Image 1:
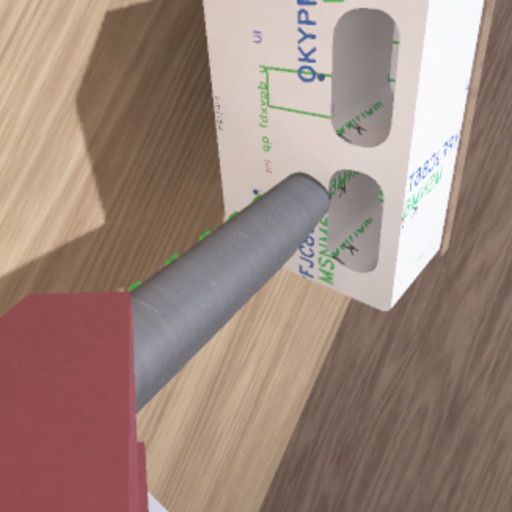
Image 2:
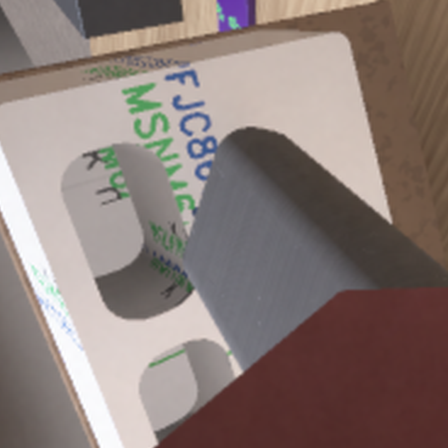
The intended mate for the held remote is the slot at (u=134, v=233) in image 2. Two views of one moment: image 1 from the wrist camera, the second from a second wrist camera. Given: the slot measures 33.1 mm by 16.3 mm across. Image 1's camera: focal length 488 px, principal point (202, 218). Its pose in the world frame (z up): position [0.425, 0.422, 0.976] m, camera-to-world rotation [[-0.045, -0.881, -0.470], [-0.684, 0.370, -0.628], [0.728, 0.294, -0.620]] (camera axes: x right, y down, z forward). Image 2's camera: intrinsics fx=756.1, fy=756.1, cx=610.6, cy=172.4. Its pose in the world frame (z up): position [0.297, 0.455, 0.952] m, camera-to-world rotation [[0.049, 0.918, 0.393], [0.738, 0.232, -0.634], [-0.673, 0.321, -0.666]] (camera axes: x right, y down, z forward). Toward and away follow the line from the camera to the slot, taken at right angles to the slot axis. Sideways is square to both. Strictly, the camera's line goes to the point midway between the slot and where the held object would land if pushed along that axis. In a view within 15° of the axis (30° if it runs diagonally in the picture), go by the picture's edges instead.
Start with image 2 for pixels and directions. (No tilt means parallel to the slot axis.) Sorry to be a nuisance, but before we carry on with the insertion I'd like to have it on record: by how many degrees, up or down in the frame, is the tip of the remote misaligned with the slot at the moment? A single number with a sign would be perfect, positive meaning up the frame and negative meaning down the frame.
+11°
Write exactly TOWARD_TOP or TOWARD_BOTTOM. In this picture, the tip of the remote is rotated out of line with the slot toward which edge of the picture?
TOWARD_TOP
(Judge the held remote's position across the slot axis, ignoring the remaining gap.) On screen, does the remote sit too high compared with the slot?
Yes
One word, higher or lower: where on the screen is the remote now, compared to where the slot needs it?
higher
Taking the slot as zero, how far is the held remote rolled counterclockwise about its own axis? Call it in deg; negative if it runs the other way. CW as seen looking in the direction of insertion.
-29
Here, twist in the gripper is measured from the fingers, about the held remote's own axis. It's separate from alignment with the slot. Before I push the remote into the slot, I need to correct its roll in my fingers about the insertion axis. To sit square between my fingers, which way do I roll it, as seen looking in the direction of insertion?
Counterclockwise
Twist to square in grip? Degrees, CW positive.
-29°
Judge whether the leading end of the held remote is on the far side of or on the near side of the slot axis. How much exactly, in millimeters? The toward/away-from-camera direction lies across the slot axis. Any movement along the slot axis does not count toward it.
10.5 mm to the far side
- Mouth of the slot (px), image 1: (353, 223)
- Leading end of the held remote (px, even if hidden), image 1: (290, 217)
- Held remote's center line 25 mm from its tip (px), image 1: (248, 254)
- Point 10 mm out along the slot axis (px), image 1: (334, 240)
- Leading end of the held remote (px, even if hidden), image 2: (240, 206)
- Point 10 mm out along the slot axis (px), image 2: (152, 244)
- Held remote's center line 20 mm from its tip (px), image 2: (273, 245)
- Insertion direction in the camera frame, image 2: [-0.73, -0.14, 0.67]
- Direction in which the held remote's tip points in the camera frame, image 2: [-0.63, -0.30, 0.72]
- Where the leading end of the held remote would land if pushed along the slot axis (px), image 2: (226, 200)
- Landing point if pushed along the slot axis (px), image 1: (303, 207)
